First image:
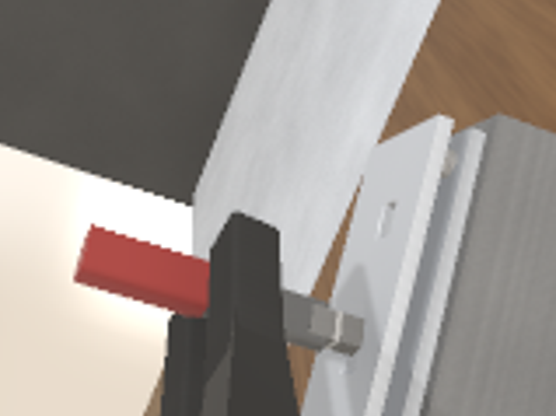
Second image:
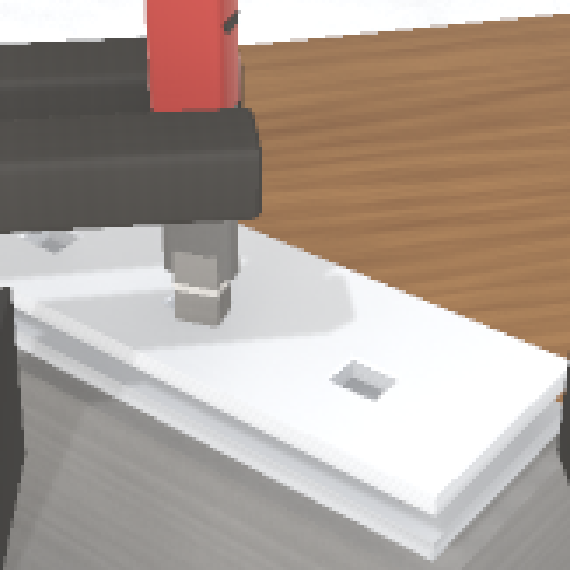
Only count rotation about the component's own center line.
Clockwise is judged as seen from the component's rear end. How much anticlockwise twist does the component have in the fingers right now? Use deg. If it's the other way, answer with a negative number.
-27

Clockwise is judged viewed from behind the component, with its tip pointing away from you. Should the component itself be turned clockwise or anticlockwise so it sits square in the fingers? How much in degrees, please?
Anticlockwise, 27°

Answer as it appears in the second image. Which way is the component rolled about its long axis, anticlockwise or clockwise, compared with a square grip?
Clockwise

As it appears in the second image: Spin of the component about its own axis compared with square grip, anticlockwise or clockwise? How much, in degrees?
Clockwise, 27°
